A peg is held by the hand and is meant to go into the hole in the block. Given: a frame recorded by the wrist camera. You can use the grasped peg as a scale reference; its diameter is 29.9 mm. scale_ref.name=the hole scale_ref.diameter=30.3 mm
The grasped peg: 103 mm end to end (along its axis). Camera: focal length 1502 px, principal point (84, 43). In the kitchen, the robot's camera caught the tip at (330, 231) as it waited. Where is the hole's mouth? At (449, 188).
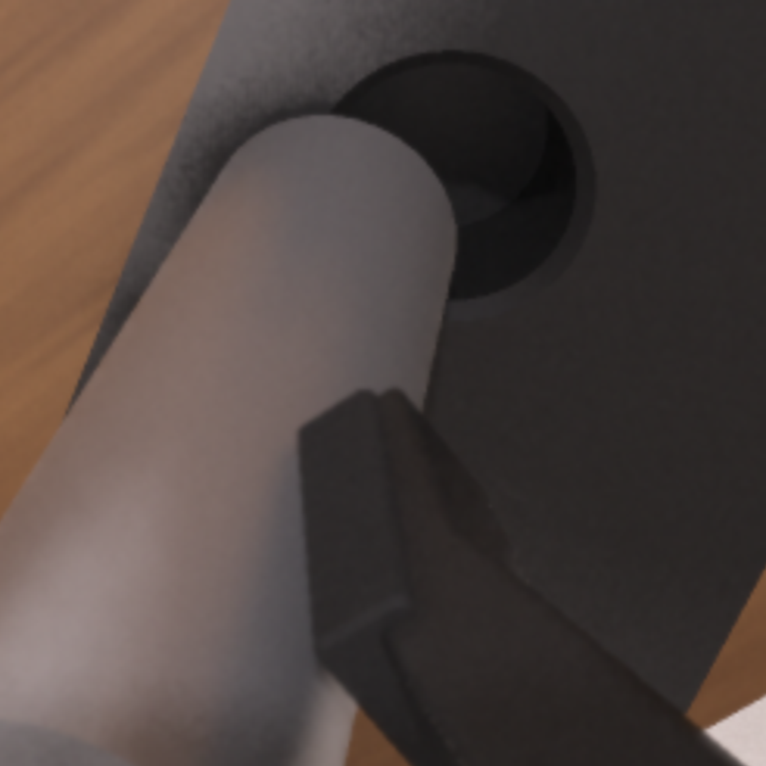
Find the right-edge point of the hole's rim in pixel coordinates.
(578, 183)
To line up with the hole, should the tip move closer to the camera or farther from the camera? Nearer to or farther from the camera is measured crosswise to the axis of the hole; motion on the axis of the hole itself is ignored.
closer
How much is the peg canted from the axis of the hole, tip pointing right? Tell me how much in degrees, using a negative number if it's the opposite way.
9
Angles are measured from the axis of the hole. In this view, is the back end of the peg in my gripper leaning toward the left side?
Yes
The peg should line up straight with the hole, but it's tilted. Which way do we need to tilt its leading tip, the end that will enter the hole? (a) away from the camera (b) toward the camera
a
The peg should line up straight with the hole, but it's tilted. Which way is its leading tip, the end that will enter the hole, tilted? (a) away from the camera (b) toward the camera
b
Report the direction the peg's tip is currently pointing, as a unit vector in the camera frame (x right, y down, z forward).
[0.31, -0.29, 0.90]
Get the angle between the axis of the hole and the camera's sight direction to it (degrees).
16
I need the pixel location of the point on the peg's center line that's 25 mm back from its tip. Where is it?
(291, 326)
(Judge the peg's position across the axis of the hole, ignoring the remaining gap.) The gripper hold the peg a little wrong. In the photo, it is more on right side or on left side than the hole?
Left side
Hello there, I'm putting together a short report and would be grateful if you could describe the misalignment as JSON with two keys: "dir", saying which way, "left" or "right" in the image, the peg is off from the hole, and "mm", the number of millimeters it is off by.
{"dir": "left", "mm": 14.5}
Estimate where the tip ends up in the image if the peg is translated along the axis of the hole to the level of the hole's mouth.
(331, 222)
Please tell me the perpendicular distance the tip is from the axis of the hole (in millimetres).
15.0
